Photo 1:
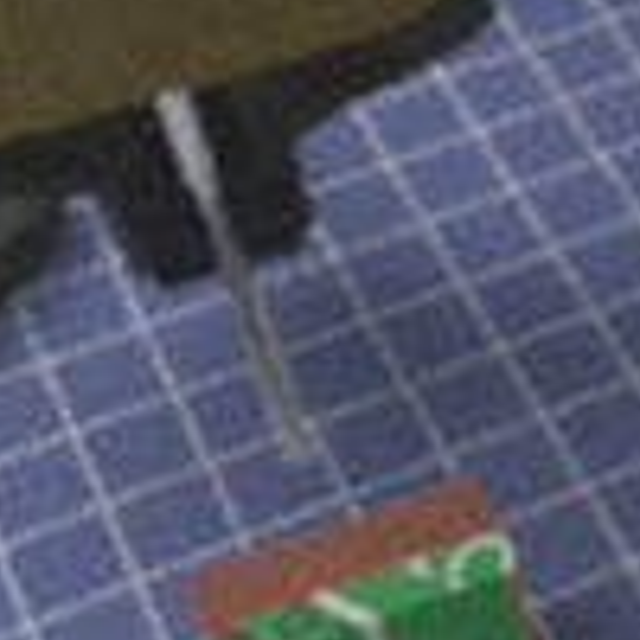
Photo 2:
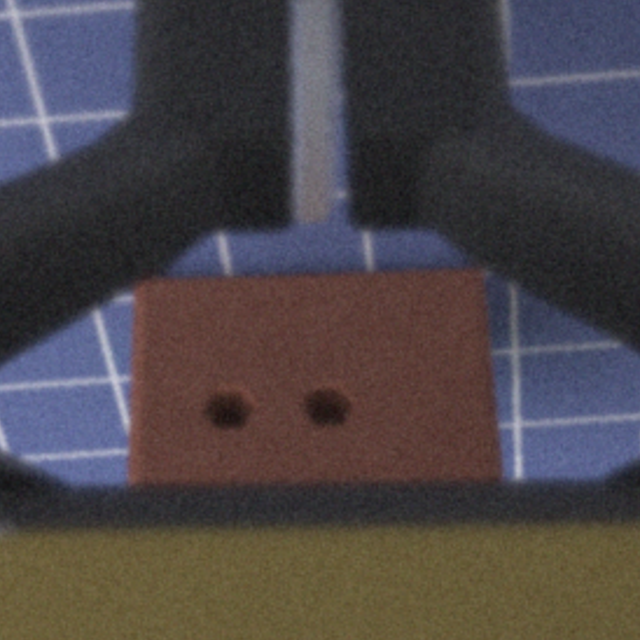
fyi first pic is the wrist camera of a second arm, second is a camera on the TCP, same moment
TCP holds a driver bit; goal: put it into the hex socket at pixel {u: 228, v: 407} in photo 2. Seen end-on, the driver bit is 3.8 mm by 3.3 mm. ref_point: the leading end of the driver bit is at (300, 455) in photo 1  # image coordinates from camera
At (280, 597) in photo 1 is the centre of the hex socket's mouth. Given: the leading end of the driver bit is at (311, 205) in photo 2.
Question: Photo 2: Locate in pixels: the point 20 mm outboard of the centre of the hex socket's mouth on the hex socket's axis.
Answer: (216, 266)
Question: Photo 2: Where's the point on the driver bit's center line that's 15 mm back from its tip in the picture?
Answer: (313, 105)
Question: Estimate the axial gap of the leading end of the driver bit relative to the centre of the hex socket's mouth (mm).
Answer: 22 mm
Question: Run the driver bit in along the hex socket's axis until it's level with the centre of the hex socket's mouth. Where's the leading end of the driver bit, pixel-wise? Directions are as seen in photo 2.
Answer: (316, 362)
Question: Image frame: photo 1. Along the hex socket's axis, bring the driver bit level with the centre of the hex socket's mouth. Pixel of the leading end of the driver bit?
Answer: (356, 595)
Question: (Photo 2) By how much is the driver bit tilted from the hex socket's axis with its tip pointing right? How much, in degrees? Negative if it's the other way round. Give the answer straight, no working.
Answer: -1
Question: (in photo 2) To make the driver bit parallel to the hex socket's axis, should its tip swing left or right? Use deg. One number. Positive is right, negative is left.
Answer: 1
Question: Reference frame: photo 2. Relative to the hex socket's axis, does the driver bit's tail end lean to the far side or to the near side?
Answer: near side
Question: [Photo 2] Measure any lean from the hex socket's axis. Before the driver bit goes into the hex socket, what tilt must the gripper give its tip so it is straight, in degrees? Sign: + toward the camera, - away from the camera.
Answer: +9°
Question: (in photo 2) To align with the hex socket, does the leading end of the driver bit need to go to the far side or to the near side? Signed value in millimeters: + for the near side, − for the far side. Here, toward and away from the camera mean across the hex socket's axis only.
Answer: 4
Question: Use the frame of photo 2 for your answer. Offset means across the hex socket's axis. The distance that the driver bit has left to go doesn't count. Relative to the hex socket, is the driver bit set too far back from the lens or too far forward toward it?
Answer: Too far back from the lens, 4 mm.
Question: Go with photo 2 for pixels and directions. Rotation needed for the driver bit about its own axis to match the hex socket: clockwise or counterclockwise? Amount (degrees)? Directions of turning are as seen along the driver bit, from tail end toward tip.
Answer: clockwise, 1 deg
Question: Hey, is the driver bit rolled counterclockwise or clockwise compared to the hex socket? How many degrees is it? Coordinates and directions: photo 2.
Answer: counterclockwise, 1 deg
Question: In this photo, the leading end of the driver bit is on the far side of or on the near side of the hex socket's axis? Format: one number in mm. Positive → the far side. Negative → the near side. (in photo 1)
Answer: 4
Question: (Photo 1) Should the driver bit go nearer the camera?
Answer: Yes
